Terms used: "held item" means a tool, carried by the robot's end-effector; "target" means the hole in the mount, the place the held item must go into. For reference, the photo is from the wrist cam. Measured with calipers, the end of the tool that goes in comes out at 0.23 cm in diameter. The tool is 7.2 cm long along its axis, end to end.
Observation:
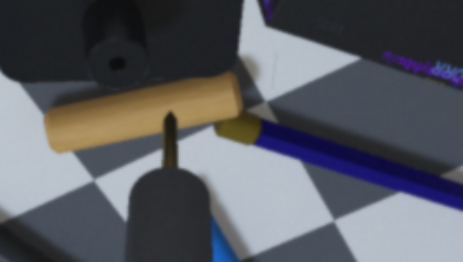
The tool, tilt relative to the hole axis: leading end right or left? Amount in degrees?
6° right
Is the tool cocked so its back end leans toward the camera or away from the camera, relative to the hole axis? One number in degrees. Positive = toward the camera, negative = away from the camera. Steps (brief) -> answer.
If it were straight, the tool would be seen about 39° from end-on
It's seen about 28° from end-on
Its back end leans 39 - 28 = 11° toward the camera, so its leading end points away from the camera
=> 11
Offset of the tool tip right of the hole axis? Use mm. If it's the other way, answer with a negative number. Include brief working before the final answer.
Leading end at [170, 111], hole at [118, 65]
Gap along the axis ≈ 13.5 mm
Pushed straight in, it lands at [160, 58]
Its miss has a component of 43.2 px right
Scale that way ≈ 6.24 px/mm
Offset = 43.2 / 6.24 = 6.9 mm
=> 6.9
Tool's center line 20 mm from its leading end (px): [169, 179]
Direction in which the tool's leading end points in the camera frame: [0.00, -0.53, 0.85]
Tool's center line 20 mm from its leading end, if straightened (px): [187, 201]
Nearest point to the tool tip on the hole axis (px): [125, 117]
